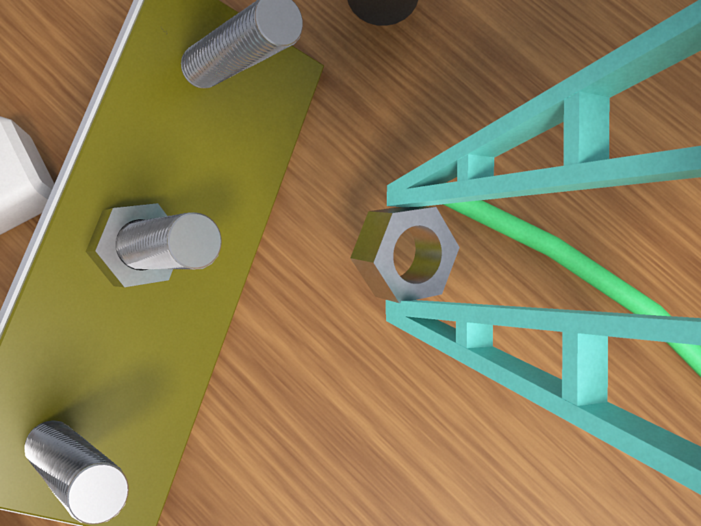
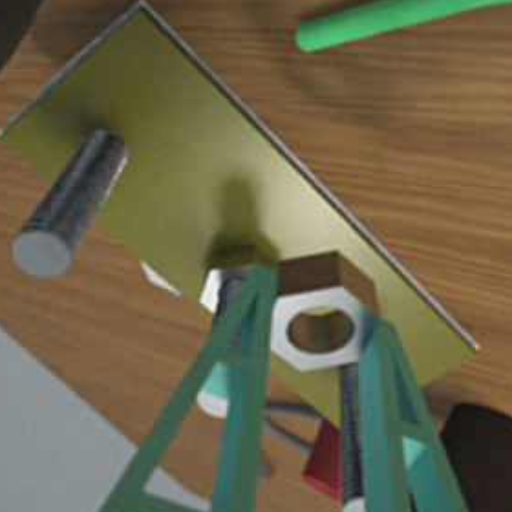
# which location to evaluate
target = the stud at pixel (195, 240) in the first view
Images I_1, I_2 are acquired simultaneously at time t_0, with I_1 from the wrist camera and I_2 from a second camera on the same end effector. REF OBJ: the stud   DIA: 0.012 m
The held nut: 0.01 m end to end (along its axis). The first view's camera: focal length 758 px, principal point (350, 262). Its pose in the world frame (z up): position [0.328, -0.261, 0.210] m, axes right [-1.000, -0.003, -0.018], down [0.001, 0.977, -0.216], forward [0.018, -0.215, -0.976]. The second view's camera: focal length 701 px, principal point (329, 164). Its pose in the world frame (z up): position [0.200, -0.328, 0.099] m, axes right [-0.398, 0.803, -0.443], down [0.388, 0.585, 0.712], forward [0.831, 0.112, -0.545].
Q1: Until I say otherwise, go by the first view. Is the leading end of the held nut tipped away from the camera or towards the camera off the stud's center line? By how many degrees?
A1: away, 3 degrees

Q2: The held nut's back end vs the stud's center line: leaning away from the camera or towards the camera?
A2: towards

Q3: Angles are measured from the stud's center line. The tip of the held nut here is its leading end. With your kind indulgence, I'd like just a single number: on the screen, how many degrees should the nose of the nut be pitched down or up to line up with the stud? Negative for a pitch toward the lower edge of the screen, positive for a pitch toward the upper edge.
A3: -6°

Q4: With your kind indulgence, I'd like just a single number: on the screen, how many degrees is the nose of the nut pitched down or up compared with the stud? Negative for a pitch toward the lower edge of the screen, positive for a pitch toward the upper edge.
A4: +6°

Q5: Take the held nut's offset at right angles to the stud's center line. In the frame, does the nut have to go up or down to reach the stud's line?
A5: It has to go up in the frame.

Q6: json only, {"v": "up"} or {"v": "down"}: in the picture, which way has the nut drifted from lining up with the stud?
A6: {"v": "down"}

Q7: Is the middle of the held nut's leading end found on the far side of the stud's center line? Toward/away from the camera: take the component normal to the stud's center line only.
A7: yes

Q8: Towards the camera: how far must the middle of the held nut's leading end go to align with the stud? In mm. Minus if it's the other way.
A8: 43
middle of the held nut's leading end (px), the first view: (392, 250)
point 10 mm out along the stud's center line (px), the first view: (214, 239)
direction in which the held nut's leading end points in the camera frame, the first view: [-0.49, -0.10, 0.87]
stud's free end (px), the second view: (221, 399)
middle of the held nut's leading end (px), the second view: (317, 291)
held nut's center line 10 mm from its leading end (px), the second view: (320, 330)
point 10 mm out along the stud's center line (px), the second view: (215, 435)
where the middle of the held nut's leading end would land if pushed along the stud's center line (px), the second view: (318, 266)
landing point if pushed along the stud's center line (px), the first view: (372, 251)

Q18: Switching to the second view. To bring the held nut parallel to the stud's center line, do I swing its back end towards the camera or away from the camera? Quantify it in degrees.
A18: towards, 5 degrees
